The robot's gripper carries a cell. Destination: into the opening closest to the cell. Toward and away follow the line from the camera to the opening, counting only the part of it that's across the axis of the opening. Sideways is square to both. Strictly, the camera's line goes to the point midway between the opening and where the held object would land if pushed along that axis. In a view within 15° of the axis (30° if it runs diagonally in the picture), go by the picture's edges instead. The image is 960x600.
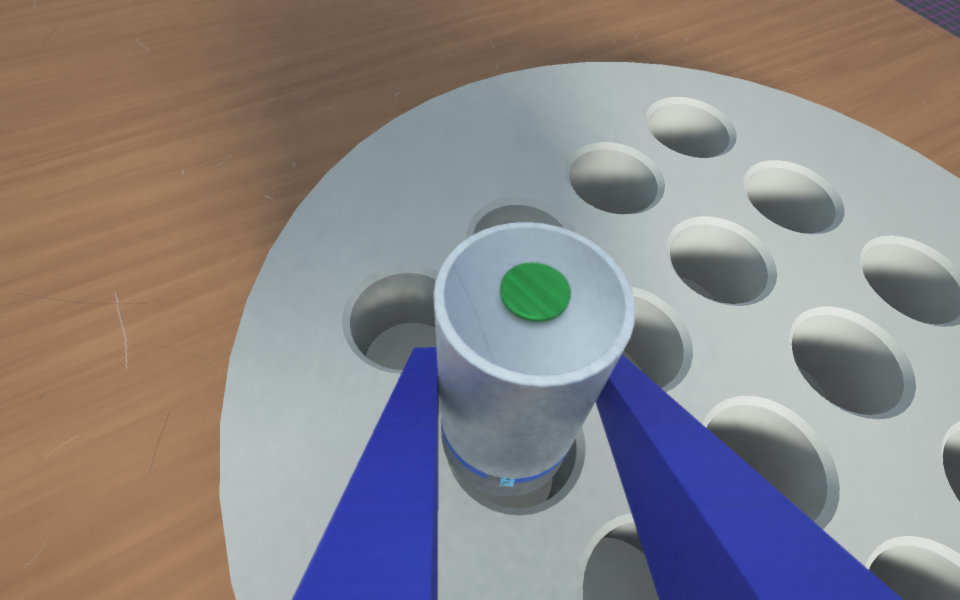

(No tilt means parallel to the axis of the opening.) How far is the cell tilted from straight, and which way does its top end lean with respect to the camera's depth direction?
3 degrees, top end away from the camera
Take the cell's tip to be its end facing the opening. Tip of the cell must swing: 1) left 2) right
1
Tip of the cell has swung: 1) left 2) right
2
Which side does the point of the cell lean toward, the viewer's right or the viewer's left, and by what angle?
The viewer's right, 3°
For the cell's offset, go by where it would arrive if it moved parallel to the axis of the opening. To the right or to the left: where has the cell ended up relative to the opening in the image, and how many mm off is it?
To the left, 3.4 mm
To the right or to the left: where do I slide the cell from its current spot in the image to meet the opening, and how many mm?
To the right, 3.4 mm
